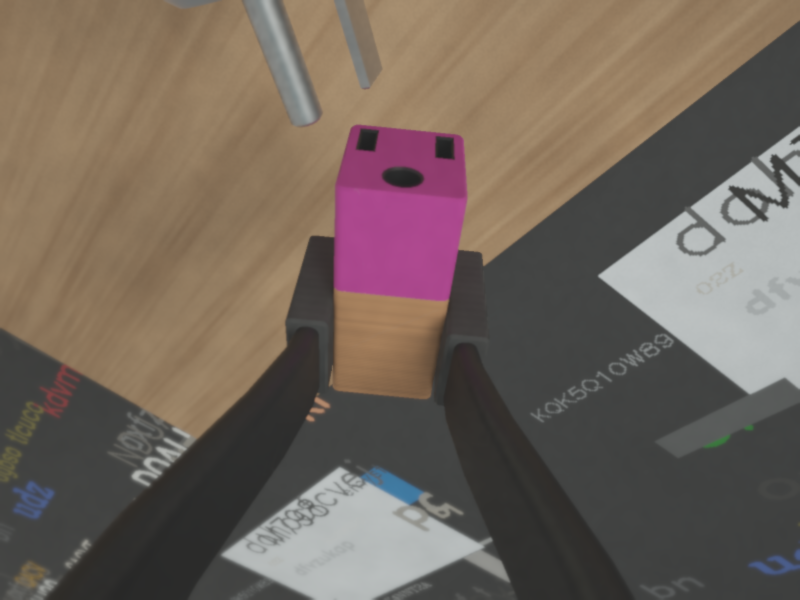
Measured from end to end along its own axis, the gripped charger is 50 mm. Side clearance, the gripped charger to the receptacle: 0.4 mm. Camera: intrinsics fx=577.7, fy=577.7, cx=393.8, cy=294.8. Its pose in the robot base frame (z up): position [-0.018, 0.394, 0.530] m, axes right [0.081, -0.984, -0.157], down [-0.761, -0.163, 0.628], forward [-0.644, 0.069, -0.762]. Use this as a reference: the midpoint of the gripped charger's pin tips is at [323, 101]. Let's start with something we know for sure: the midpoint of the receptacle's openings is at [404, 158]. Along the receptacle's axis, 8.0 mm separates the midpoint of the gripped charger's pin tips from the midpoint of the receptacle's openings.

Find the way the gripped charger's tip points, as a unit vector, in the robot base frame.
[-0.94, -0.33, -0.06]

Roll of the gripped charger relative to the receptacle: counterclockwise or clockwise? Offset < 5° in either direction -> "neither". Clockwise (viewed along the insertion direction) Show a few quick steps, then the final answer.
Across its tip, its midline runs from [281, 108] to [366, 95]
Matched to the receptacle, that would run from [278, 112] to [368, 90]
So it's rolled about 13° clockwise
So: clockwise

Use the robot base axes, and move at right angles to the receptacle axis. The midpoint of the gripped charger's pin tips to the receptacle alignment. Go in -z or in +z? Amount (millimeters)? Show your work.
Move right ≈ 12.8 mm, along [0.00, -0.98, -0.17]
Move away from the camera ≈ -0.5 mm, along [0.01, 0.17, -0.98]
z: 12.8 × -0.17 + -0.5 × -0.98 = -1.7 mm
So: -z, 1.7 mm

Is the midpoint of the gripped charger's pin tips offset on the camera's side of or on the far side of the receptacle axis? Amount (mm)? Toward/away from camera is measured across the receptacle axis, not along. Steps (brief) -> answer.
Tip at [323, 101], receptacle at [404, 158]
Gap along the axis ≈ 8.0 mm
Pushed straight in, it lands at [323, 151]
Its miss has a component of 1.6 px away from the camera
Scale that way ≈ 3.03 px/mm
Offset = 1.6 / 3.03 = 0.5 mm
So: far side, 0.5 mm

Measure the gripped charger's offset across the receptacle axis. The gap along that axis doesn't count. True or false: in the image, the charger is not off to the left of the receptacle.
False

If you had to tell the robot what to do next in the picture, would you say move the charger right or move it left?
I'd say move it right.

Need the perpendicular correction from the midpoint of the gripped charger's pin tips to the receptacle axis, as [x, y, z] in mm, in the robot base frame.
[0.0, -12.7, -1.7]

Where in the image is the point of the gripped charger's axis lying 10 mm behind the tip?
[298, 32]

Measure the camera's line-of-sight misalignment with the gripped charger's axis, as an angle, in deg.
71°

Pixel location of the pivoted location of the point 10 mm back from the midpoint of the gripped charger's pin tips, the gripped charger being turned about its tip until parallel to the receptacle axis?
[322, 30]

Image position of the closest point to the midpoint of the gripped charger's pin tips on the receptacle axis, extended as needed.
[409, 109]
